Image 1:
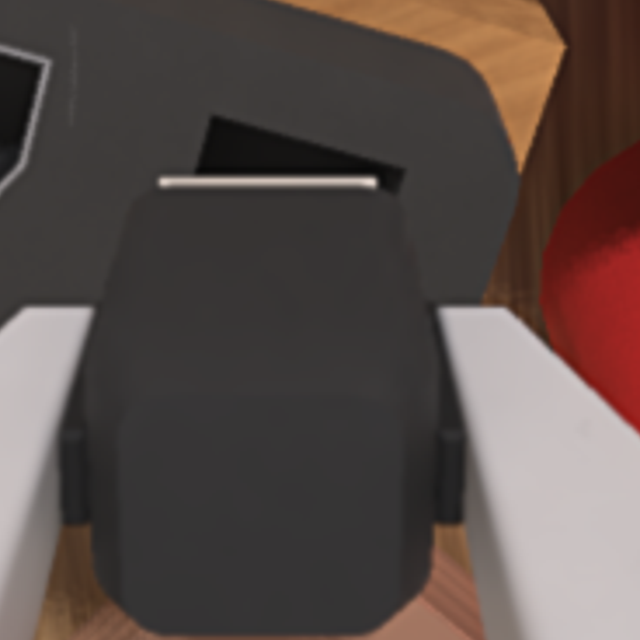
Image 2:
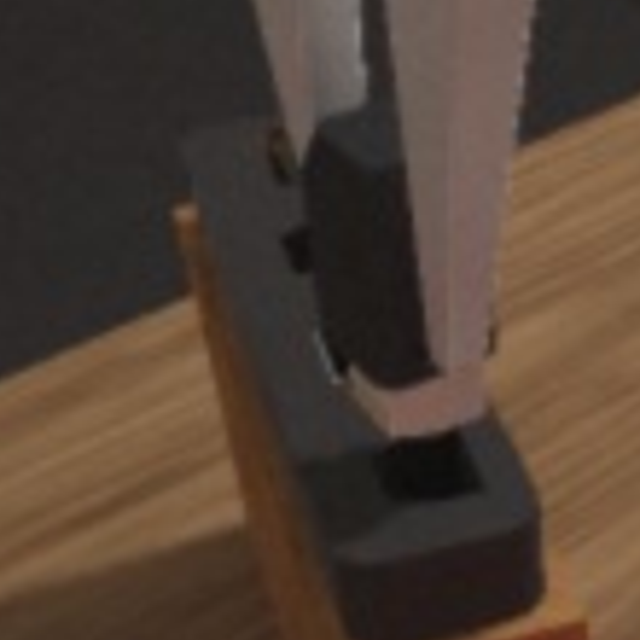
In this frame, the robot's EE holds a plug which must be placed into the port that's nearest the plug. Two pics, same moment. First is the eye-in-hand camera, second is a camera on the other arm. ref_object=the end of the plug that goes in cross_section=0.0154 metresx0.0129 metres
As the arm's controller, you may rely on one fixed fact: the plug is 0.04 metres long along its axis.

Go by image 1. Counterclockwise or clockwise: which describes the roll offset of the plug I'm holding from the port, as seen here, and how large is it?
Counterclockwise, 16°.

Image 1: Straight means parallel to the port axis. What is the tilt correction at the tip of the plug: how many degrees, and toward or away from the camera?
2° toward the camera

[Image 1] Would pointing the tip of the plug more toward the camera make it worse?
No

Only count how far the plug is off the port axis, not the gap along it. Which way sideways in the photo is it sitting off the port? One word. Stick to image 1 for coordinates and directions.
left

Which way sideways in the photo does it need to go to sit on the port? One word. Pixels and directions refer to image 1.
right
